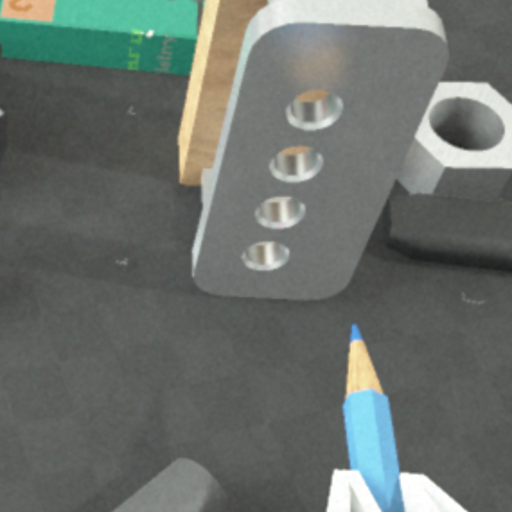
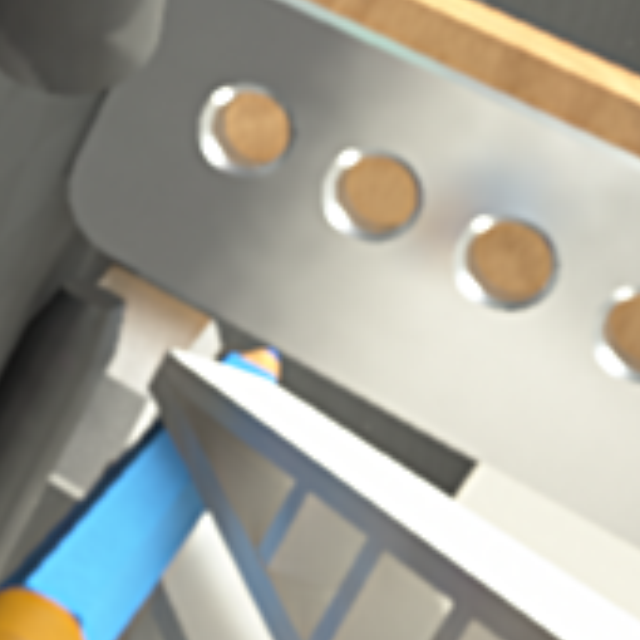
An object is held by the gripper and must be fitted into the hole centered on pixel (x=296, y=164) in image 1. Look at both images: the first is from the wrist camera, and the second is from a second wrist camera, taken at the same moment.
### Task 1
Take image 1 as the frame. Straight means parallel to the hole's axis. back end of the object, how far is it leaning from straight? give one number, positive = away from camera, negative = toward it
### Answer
-5°

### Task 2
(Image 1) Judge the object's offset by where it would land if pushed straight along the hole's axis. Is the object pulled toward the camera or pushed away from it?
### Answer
pushed

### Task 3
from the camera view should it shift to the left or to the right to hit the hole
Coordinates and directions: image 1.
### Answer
to the left

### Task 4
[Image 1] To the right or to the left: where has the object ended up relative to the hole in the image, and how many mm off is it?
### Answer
To the right, 6 mm

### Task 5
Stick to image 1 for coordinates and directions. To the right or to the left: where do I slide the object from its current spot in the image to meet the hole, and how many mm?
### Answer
To the left, 6 mm
